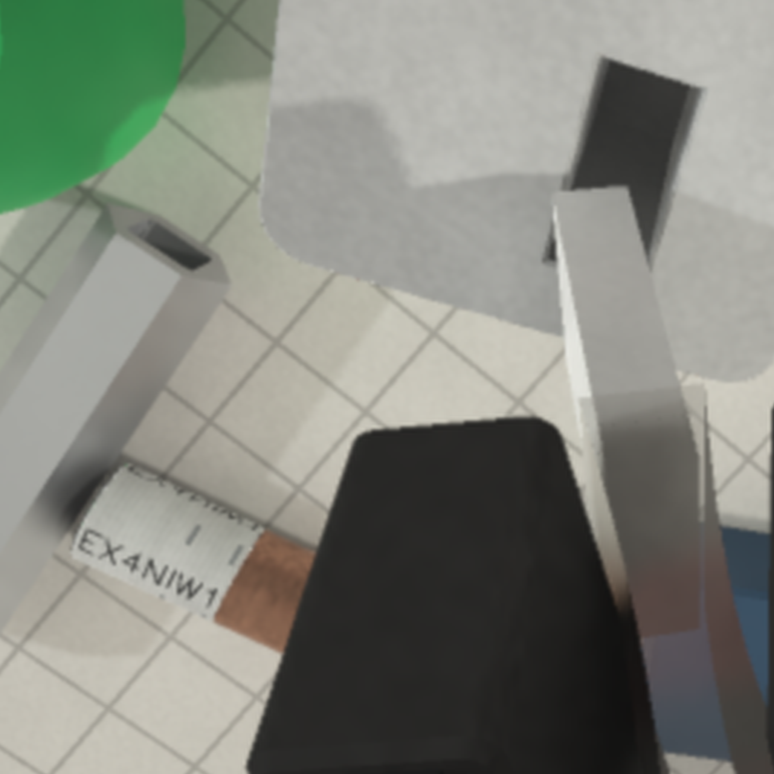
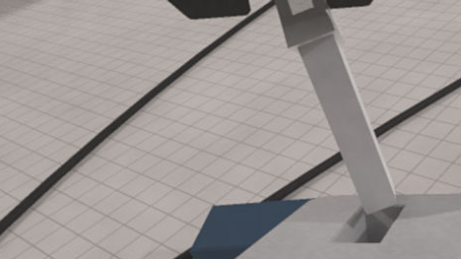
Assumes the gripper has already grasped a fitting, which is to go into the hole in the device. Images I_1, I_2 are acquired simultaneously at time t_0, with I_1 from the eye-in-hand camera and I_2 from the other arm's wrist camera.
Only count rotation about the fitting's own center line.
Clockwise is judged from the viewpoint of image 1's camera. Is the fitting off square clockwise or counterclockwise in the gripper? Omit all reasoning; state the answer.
clockwise
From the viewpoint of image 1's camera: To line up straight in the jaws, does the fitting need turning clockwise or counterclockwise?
counterclockwise
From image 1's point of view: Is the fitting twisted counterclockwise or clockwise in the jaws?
clockwise
